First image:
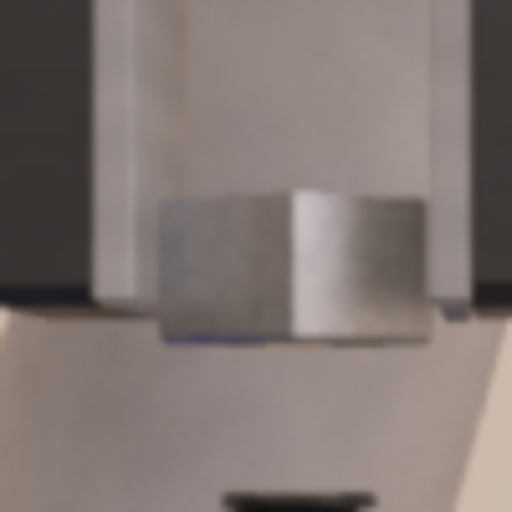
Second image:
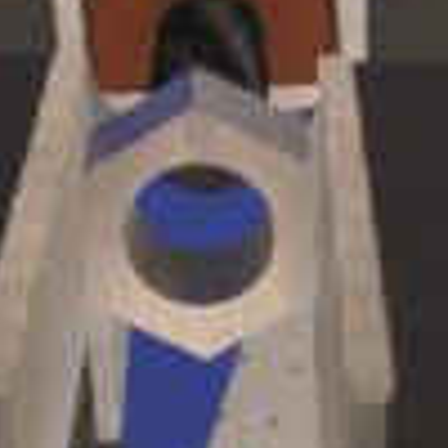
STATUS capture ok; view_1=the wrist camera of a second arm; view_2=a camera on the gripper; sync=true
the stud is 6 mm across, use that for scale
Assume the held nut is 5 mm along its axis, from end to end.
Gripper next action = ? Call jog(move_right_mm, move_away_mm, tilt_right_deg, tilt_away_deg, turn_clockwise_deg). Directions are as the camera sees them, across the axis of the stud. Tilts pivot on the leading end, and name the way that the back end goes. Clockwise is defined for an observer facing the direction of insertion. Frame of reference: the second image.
jog(0.0, -0.1, 0, 0, 0)
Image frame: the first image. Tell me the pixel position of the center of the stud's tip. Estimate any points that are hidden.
(299, 493)
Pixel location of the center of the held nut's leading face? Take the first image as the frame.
(298, 347)
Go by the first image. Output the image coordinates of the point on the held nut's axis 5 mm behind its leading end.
(298, 208)
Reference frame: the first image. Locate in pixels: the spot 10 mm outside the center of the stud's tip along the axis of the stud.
(299, 215)
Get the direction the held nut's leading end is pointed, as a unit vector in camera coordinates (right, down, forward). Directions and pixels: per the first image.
[0.00, 1.00, 0.00]
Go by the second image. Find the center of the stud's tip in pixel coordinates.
(205, 136)
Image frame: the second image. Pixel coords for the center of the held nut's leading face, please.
(202, 184)
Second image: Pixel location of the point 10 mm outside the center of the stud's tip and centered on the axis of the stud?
(200, 228)
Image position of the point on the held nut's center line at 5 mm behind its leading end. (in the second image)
(199, 234)
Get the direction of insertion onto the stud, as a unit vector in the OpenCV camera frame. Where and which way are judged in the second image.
[0.01, -0.17, 0.99]
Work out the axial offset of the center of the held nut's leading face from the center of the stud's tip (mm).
5.3
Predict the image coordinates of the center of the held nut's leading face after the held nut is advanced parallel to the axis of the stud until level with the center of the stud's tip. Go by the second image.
(205, 138)
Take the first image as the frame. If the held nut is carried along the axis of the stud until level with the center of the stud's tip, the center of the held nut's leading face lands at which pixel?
(298, 493)
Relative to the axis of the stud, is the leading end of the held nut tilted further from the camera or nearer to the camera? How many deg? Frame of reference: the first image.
0 degrees
